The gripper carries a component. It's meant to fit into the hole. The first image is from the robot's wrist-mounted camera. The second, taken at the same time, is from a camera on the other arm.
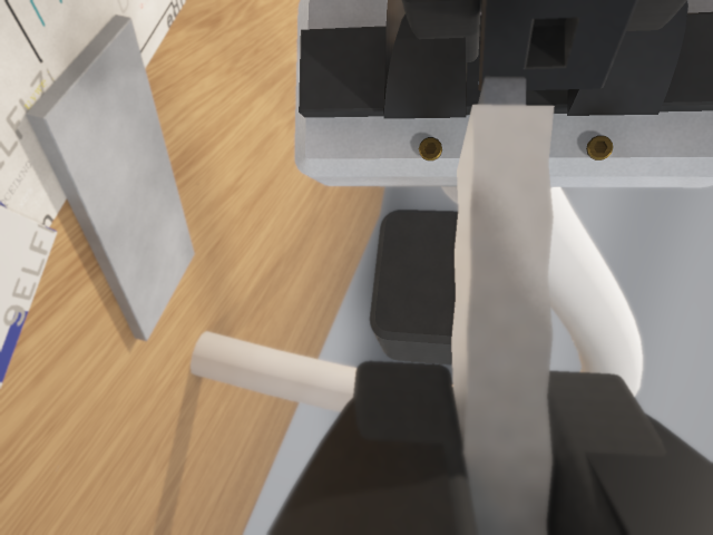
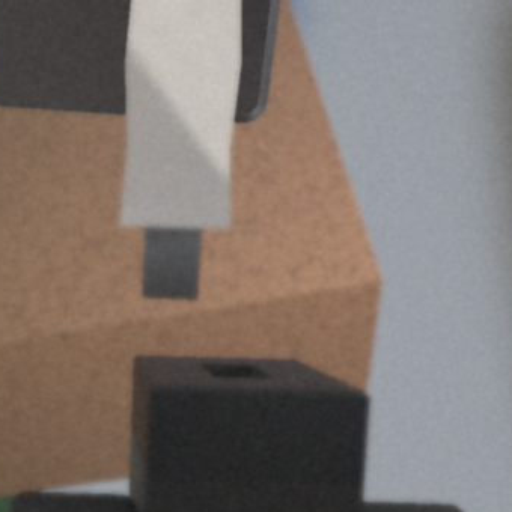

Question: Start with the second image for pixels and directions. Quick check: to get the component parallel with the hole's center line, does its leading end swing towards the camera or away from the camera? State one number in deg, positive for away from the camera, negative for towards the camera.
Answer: -5
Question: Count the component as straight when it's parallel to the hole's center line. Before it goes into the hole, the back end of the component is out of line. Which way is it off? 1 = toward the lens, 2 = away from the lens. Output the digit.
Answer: 1
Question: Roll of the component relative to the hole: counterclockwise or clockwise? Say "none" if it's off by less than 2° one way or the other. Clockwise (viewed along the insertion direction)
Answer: Clockwise
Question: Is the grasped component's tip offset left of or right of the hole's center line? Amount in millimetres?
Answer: Left, 6 mm
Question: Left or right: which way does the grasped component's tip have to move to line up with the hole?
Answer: Right
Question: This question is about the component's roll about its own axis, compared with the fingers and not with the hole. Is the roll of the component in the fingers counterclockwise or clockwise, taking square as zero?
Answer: Counterclockwise
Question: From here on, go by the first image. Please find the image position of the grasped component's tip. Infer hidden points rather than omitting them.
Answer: x=499, y=94
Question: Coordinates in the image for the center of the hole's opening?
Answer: x=550, y=44
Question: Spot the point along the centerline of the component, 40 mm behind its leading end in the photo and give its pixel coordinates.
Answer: x=491, y=466
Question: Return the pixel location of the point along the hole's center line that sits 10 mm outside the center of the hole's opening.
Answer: x=550, y=125
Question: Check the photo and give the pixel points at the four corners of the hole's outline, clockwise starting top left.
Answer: x=533, y=20, x=578, y=18, x=565, y=67, x=525, y=68
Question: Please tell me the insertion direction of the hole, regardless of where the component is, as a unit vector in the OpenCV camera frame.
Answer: [0.07, -0.97, 0.25]
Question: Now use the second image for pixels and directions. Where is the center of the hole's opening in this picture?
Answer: x=234, y=370
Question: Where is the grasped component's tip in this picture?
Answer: x=169, y=292
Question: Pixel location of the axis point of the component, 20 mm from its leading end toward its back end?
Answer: x=182, y=31
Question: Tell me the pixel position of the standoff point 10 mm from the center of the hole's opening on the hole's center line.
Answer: x=240, y=246
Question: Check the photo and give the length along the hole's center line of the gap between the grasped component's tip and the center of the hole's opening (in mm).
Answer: 6 mm
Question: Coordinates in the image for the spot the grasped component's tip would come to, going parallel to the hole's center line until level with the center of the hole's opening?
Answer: x=166, y=367
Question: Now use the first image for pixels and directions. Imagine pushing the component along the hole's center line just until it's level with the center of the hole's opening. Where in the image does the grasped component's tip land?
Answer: x=499, y=45
